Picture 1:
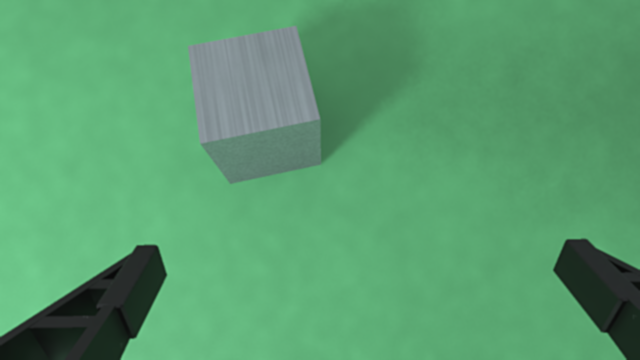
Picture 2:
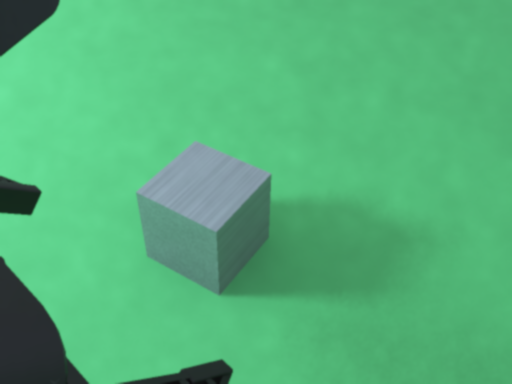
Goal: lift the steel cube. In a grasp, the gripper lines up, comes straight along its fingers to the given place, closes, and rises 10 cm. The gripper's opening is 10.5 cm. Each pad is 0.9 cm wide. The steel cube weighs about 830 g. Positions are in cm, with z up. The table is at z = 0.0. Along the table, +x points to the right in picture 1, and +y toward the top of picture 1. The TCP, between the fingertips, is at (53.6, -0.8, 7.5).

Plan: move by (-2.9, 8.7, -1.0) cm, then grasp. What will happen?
The fingers miss it, and close on air.
